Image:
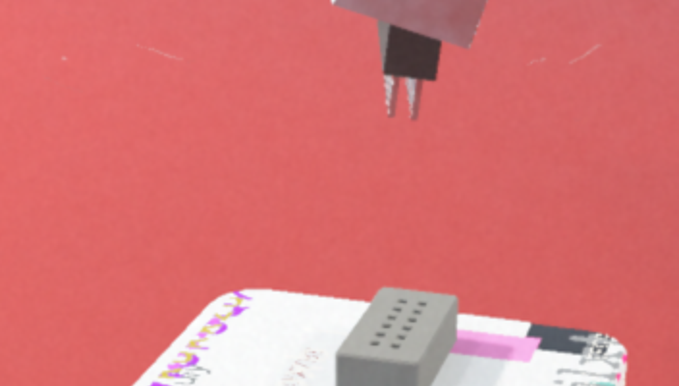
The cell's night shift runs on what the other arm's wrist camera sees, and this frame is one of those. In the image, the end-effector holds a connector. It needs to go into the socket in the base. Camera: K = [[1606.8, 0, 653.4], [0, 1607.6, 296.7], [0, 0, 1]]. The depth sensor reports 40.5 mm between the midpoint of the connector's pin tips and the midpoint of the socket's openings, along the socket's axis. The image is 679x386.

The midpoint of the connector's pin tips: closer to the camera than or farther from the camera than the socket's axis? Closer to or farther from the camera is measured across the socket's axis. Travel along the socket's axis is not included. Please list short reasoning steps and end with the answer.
Bottom at [399, 96], socket at [399, 322]
Gap along the axis ≈ 40.5 mm
Pushed straight in, it lands at [395, 328]
Its miss has a component of 5.3 px closer to the camera
Scale that way ≈ 2.53 px/mm
Offset = 5.3 / 2.53 = 2.1 mm
Answer: closer

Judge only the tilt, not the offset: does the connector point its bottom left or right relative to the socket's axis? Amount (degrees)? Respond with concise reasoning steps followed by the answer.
Bottom at [399, 96]
10 mm back along its center line: [407, 36]
If it were straight, that would be at [400, 34]
The difference has a component of 7.3 px right
At about 6.52 px/mm, that's 7.3 / 6.52 = 1.1 mm
Its rear end leans asin(1.1 / 10) = 6° that way, so its bottom points left
Answer: left, 6°

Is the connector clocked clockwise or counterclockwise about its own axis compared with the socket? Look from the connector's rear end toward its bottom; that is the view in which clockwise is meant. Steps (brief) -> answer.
Across its bottom, its midline runs from [385, 94] to [413, 97]
Matched to the socket, that would run from [385, 92] to [413, 99]
So it's rolled about 18° counterclockwise
Answer: counterclockwise

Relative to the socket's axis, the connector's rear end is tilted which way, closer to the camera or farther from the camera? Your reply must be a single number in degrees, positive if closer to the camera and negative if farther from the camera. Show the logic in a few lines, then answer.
If it were straight, the connector would be seen about 73° from end-on
It's seen about 69° from end-on
Its rear end leans 73 - 69 = 4° closer to the camera, so its bottom points farther from the camera
Answer: +4

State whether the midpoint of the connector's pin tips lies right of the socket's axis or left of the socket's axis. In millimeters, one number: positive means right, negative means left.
-0.6

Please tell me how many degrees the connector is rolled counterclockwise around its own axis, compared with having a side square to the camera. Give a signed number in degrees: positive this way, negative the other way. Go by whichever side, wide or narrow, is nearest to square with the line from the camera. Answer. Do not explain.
+6

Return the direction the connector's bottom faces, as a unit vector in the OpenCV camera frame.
[-0.20, 0.87, 0.45]

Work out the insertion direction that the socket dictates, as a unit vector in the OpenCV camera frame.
[-0.08, 0.91, 0.40]

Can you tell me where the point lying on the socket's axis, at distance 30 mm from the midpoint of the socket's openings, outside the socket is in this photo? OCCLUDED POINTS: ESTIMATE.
[402, 154]

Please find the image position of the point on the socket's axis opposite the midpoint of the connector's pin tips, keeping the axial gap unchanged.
[403, 92]
